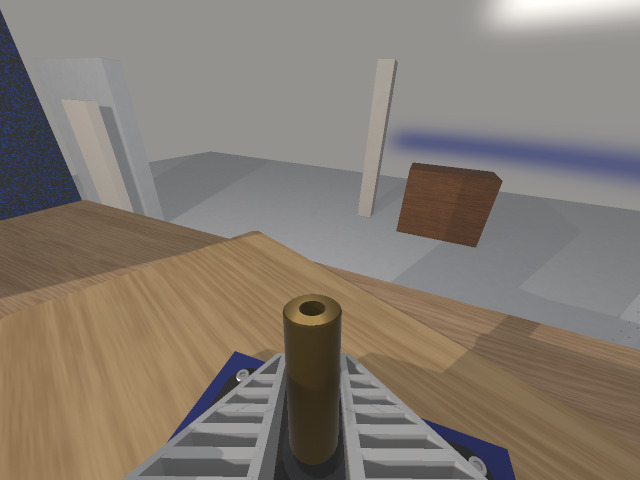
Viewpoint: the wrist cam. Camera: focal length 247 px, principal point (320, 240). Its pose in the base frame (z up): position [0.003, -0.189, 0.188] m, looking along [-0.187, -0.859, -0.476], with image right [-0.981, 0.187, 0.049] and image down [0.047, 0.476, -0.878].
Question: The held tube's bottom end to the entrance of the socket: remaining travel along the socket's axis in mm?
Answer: 5 mm

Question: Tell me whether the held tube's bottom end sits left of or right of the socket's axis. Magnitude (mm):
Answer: Left, 2 mm

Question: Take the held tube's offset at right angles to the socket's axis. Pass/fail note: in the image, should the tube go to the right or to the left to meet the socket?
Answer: To the right

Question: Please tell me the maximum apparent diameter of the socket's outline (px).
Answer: 60 px

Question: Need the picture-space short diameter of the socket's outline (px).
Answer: 49 px

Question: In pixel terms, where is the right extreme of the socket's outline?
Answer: (343, 447)

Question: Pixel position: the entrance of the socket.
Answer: (318, 443)

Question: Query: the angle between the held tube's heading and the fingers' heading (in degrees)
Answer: 90°

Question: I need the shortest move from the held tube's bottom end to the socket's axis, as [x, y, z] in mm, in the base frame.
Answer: [-1.9, 0.4, 0.0]

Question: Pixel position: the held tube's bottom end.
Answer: (313, 436)

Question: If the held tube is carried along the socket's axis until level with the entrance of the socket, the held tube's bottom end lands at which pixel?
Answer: (313, 443)

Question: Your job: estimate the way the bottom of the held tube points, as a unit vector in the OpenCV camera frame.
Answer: [0.00, 0.96, 0.30]

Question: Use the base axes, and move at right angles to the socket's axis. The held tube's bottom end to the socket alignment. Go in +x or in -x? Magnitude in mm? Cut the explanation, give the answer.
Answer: -x, 2 mm

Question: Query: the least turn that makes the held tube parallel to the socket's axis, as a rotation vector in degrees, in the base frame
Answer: [-12, -1, 0]

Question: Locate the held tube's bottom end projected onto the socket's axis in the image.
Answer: (319, 436)

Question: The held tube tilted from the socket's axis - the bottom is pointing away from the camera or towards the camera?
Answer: Towards

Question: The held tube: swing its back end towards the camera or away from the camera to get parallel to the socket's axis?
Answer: Towards

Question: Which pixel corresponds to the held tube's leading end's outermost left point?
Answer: (289, 434)
